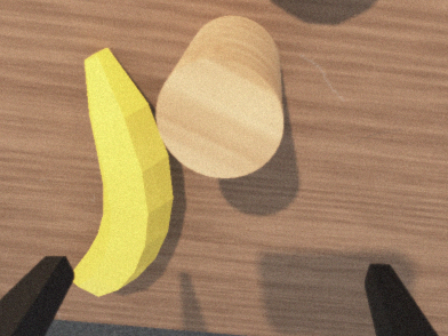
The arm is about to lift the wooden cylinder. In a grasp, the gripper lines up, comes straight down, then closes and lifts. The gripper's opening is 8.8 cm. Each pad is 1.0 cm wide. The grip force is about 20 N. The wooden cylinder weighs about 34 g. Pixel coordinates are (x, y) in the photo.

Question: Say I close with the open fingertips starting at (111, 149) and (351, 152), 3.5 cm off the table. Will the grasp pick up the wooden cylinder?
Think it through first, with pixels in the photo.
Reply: Way in: clear.
The fingers overlap it by 1.7 cm from their tips.
They meet a corner or a slope.
That's too steep for friction to hold.
Answer: No
